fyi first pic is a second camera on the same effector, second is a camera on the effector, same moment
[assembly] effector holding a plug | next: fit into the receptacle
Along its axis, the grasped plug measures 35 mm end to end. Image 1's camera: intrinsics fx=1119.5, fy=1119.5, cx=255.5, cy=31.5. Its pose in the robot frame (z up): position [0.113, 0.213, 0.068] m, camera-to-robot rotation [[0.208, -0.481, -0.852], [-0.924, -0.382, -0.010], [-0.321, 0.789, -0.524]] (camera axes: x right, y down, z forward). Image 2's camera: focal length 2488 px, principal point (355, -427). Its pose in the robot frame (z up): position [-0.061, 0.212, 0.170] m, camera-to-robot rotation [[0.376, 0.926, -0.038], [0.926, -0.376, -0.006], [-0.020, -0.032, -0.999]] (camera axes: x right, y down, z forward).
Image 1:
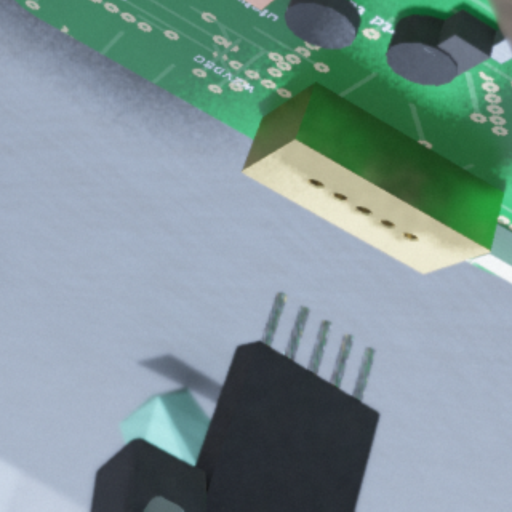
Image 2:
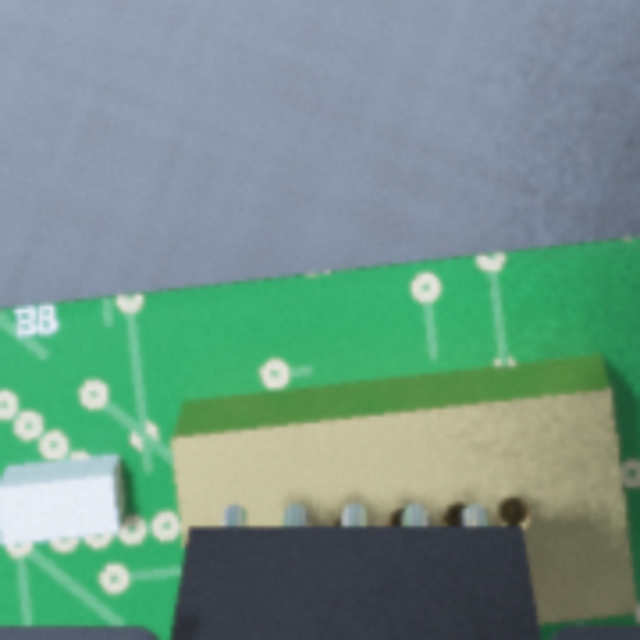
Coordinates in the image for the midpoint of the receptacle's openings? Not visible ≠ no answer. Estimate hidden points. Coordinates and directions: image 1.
(363, 211)

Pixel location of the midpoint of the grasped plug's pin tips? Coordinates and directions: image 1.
(326, 322)

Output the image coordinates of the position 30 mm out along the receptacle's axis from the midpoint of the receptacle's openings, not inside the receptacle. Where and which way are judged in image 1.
(287, 456)

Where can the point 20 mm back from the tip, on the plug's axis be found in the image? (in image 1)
(276, 489)

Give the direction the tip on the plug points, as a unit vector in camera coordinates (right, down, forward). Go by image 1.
[0.31, -0.76, 0.56]

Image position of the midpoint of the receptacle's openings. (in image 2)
(403, 525)

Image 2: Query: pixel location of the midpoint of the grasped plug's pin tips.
(355, 515)

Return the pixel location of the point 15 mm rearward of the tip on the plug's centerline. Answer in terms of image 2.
(355, 627)

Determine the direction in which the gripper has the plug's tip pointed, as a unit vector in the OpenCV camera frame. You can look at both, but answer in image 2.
[0.00, -0.01, 1.00]

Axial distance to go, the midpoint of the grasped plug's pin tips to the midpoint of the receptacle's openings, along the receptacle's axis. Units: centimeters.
1.27 cm

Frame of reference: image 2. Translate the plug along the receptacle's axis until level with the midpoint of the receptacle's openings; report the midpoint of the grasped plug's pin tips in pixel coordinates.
(359, 446)

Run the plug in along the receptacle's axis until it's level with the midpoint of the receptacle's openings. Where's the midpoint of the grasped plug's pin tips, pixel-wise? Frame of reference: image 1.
(356, 228)

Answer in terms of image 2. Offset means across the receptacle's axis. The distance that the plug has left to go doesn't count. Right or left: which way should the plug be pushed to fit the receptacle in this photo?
It should be pushed to the right.

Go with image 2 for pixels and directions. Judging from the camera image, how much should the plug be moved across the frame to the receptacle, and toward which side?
2.9 mm toward the right

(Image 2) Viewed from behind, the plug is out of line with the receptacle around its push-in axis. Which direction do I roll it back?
Counterclockwise

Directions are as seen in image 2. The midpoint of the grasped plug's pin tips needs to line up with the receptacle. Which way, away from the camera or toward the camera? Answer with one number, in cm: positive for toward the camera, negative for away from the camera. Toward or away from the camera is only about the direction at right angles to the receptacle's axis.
-0.48

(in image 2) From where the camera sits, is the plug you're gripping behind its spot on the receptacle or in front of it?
In front

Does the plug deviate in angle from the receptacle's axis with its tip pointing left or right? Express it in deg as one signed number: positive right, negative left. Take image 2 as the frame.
-1

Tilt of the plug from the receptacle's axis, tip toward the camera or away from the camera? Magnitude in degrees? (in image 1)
away, 3 deg

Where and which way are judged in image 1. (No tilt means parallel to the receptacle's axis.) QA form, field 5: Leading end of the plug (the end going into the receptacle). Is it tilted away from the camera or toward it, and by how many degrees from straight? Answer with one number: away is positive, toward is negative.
3°
